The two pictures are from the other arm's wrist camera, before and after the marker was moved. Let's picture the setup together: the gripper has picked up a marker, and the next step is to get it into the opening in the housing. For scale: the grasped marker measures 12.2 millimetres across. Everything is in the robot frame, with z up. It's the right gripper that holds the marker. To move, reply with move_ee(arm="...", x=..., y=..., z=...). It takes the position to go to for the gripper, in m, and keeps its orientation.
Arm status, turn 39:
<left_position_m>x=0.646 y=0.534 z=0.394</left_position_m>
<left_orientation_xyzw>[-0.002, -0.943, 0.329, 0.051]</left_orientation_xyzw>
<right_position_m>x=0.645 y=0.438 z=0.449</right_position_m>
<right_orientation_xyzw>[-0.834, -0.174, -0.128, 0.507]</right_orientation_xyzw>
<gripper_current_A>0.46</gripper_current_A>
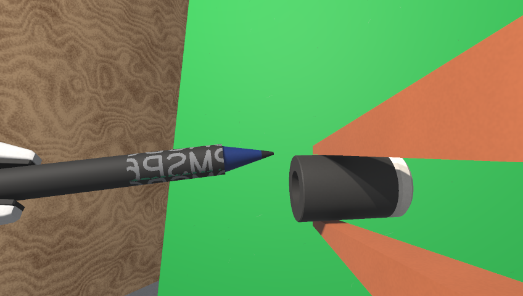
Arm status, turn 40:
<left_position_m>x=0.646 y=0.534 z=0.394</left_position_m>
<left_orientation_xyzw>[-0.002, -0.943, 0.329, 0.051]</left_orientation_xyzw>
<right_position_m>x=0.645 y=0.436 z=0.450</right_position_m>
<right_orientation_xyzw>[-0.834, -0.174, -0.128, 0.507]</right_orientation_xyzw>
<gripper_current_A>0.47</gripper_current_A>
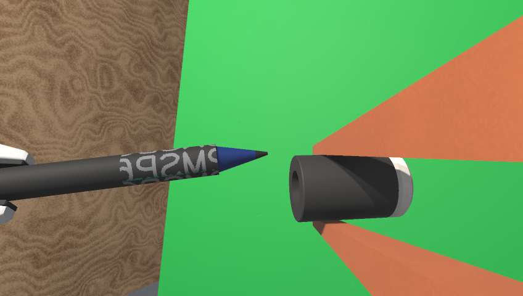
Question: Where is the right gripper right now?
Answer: x=0.645 y=0.436 z=0.450
